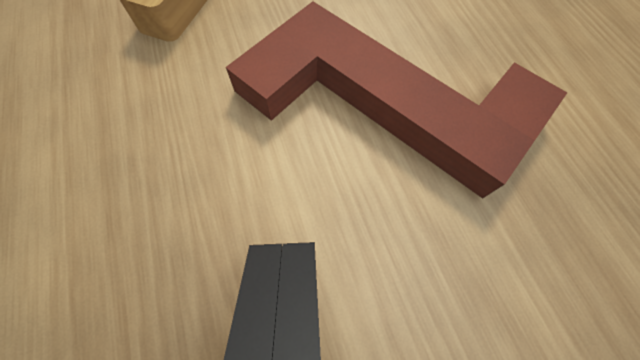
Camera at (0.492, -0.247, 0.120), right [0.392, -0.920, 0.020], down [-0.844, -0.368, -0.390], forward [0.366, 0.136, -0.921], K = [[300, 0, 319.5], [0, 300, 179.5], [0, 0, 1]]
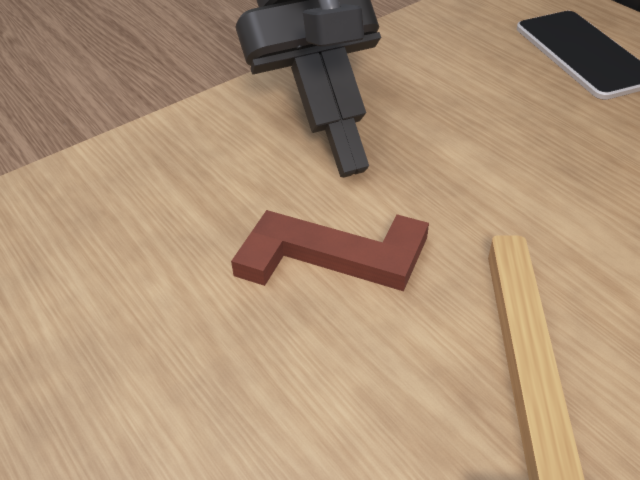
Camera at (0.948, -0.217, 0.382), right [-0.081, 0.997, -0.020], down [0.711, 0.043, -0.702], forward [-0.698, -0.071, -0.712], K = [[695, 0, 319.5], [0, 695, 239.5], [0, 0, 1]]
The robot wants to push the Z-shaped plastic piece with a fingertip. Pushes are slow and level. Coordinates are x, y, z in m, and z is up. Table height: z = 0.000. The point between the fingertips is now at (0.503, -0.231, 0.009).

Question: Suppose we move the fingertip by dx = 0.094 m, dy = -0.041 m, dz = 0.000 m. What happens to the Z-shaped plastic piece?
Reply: It slides, and turns counterclockwise by about 25° (seen from above).

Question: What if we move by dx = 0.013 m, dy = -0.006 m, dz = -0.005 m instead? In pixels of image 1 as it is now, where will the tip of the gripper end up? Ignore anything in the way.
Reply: (313, 233)

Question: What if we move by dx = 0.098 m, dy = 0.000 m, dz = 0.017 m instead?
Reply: (379, 36)

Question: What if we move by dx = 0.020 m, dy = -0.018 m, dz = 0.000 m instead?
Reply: (351, 223)
